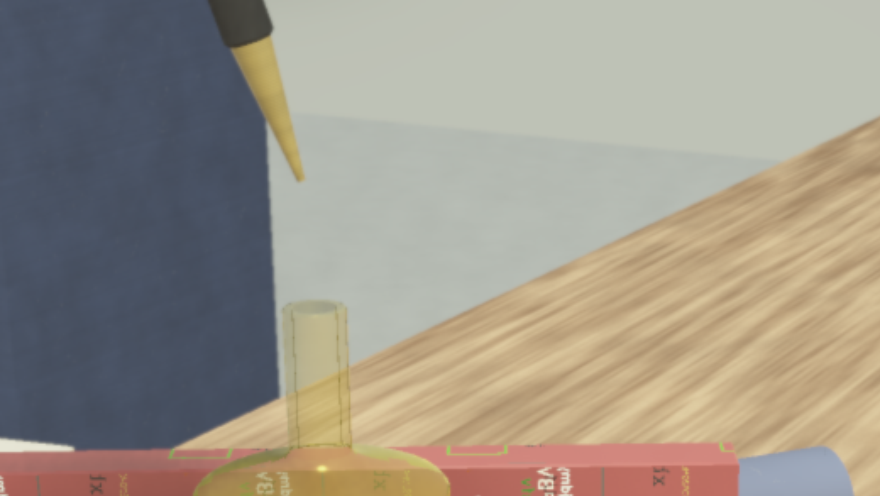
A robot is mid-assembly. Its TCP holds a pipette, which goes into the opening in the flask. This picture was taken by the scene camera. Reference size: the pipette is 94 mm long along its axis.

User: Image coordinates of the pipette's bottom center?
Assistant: (301, 180)

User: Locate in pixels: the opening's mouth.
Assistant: (314, 307)

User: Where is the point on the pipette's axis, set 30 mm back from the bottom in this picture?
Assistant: (251, 42)

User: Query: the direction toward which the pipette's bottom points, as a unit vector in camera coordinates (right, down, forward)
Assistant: [0.29, 0.89, 0.35]

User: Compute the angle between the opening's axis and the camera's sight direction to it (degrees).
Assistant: 75 degrees

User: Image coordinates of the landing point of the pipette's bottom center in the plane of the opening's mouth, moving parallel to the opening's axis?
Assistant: (306, 294)

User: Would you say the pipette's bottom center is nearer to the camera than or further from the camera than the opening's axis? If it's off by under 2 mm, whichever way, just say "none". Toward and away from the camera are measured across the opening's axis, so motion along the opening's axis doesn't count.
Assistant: further

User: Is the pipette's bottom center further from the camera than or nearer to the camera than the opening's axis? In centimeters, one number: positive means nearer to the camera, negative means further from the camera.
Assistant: -1.1
